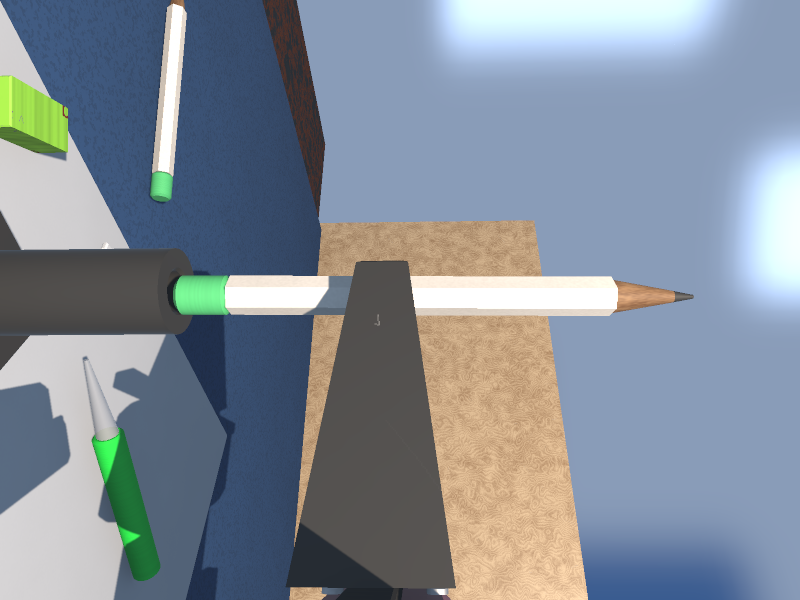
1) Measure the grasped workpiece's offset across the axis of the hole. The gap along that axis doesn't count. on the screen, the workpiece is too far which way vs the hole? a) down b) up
a
